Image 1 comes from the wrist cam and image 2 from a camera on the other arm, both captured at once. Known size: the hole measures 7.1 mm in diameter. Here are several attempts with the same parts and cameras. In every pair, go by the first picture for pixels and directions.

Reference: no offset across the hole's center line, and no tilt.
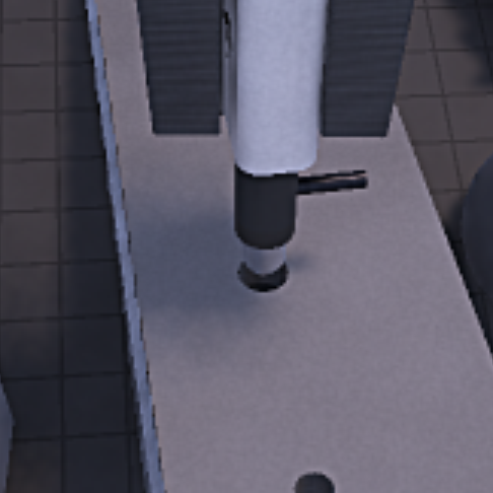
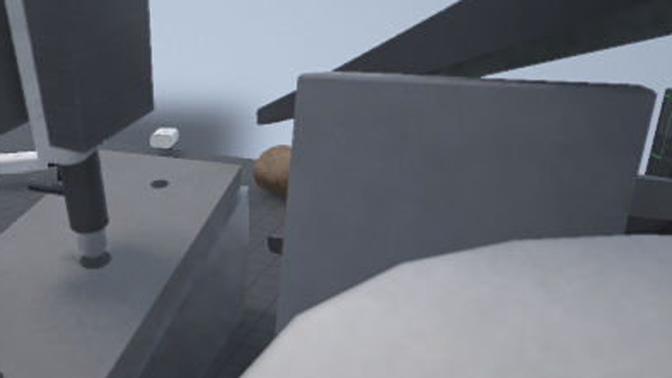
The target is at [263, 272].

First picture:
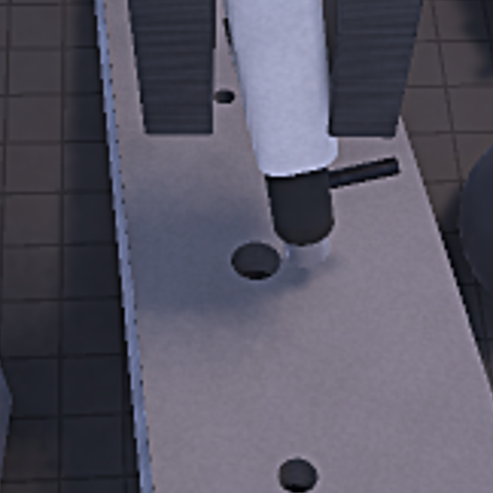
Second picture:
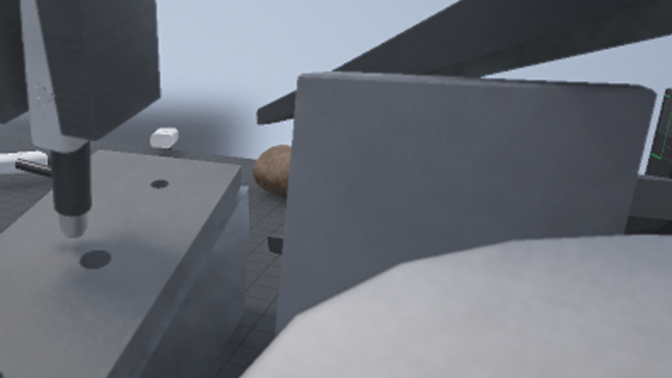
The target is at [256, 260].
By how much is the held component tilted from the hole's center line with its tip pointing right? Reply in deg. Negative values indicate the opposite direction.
9
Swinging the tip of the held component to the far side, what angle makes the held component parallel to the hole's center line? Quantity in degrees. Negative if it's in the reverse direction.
-1
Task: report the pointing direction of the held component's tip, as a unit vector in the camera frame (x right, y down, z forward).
[0.12, 0.67, 0.74]
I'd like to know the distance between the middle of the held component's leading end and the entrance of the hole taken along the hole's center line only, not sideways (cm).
0.36 cm

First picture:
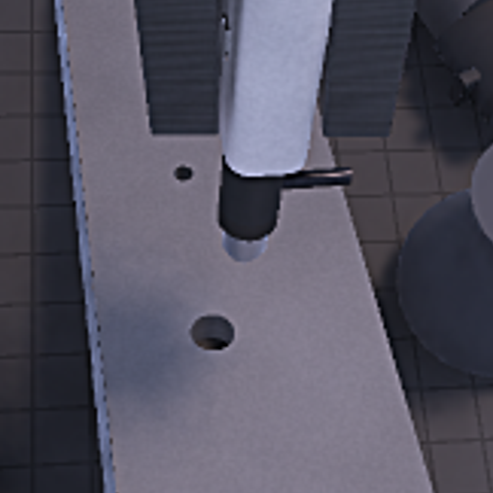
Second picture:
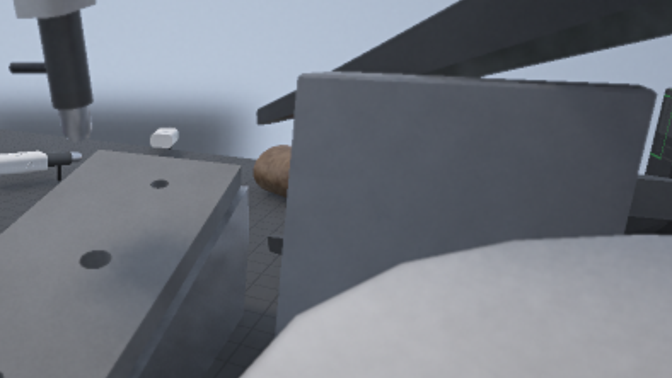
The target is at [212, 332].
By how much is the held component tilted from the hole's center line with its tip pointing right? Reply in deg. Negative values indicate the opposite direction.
-2
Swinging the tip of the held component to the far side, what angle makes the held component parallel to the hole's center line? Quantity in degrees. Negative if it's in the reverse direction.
-2
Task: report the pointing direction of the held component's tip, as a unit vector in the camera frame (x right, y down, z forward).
[-0.09, 0.63, 0.77]
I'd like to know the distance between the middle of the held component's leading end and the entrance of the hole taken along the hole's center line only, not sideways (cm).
2.63 cm

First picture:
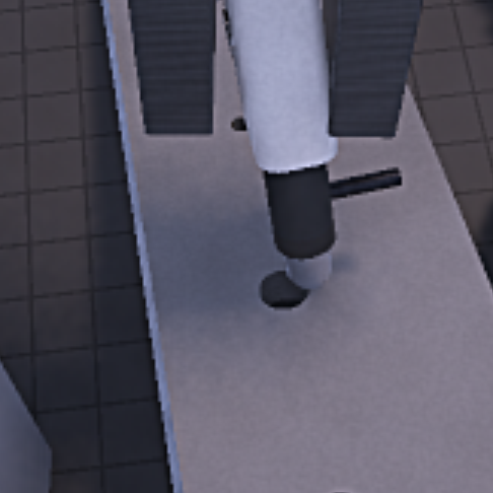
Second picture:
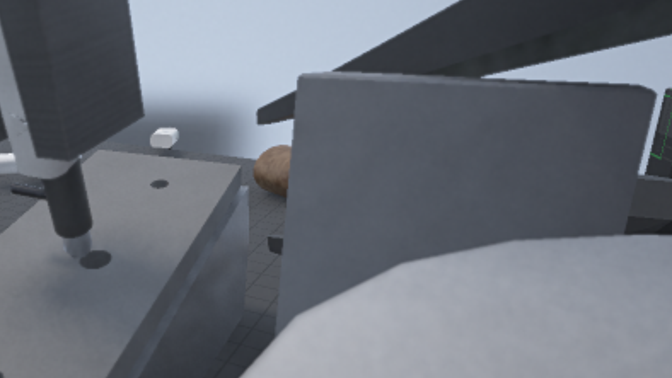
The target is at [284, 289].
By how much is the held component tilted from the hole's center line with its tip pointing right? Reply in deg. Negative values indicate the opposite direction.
3
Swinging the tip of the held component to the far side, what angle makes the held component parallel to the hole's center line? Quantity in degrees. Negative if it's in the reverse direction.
6
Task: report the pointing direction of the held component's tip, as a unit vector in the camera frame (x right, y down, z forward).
[0.13, 0.76, 0.64]
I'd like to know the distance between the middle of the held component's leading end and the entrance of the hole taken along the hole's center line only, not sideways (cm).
0.13 cm

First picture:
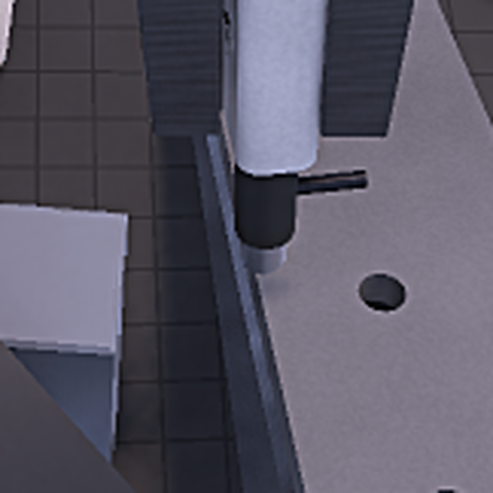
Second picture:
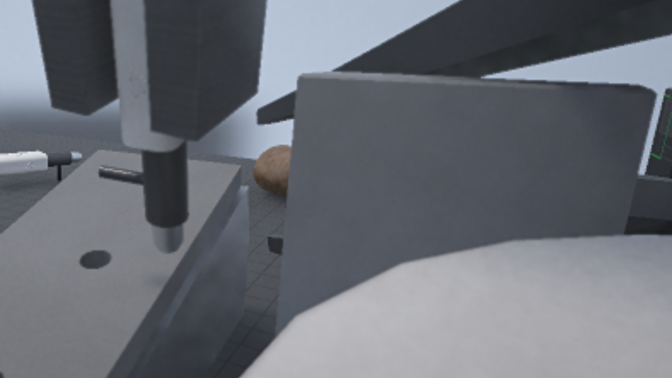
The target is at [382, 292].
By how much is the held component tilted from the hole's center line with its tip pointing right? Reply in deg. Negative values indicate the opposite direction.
3
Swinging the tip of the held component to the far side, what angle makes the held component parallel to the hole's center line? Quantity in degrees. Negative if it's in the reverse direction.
0
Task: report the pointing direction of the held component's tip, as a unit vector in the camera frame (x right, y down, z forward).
[-0.03, 0.69, 0.72]
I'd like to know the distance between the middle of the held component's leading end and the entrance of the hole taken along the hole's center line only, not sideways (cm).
0.78 cm

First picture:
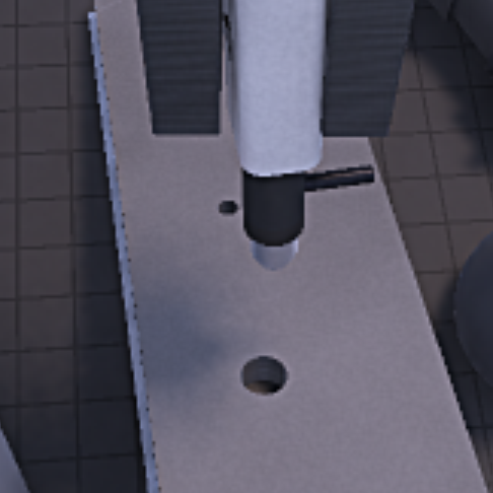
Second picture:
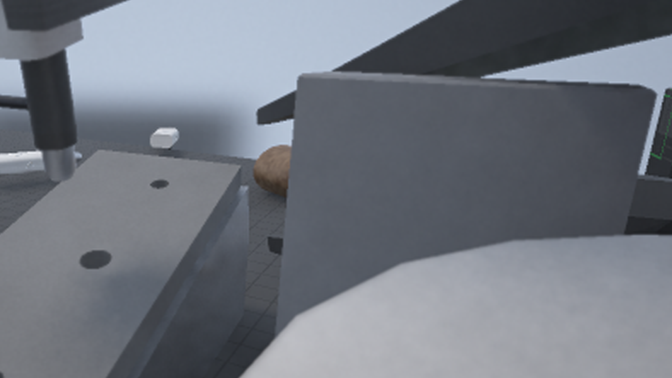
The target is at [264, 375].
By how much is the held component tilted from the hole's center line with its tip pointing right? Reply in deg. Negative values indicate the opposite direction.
1
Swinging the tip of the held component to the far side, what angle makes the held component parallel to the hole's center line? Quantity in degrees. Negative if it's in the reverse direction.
-1
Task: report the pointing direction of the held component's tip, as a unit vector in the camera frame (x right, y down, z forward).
[0.01, 0.67, 0.74]
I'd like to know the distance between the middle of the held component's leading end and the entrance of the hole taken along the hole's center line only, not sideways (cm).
2.23 cm
